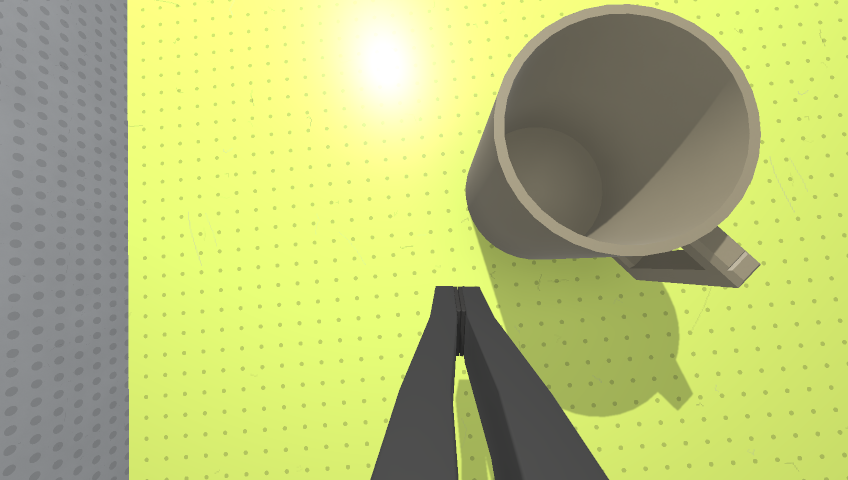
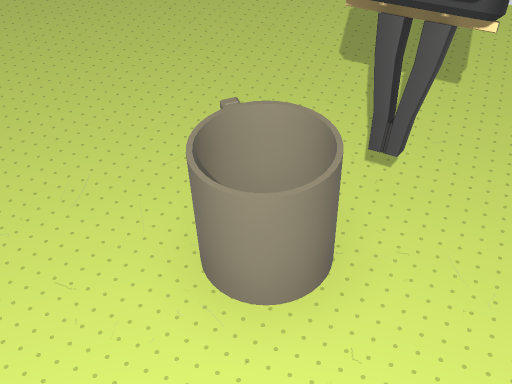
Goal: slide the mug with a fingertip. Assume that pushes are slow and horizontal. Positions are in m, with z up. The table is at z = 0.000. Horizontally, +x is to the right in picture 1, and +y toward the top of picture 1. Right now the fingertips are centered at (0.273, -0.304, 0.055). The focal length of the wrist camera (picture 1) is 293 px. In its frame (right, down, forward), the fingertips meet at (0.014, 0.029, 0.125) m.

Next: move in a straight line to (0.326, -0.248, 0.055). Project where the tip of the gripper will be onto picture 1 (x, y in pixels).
(576, 179)

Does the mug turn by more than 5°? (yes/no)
no

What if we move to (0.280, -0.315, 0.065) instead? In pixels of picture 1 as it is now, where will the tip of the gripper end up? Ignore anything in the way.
(478, 340)

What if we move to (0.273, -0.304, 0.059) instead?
(457, 308)

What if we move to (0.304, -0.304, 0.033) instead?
(516, 301)

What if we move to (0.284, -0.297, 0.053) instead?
(482, 290)

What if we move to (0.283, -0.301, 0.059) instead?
(482, 300)

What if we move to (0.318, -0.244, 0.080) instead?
(590, 146)

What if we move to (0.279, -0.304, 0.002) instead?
(460, 294)

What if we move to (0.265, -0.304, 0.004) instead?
(436, 294)
